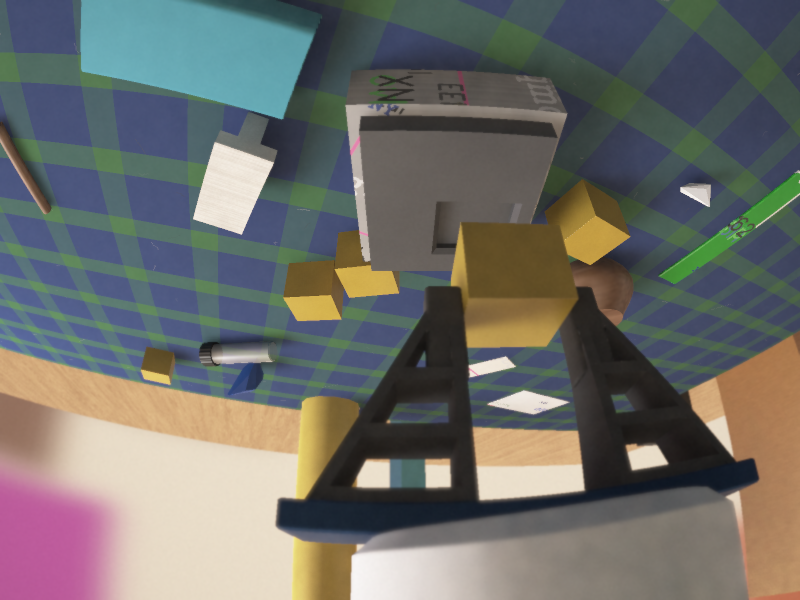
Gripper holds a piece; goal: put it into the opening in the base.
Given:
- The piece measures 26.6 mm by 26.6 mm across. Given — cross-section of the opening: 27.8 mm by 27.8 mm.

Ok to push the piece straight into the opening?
No. Shift the piece 7.9 mm to the left and 31.7 mm away from the viewer. Then guide it straight in.
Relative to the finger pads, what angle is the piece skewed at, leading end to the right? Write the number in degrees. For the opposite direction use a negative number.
0
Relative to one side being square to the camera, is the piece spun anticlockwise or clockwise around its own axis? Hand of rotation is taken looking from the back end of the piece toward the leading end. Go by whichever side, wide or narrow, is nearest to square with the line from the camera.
Clockwise
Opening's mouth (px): (474, 230)
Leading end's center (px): (502, 253)
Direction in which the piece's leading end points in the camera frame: [0.00, -0.86, 0.51]
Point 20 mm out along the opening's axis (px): (479, 272)
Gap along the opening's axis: 36.0 mm
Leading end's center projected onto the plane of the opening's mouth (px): (486, 168)
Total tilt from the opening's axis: 0 deg
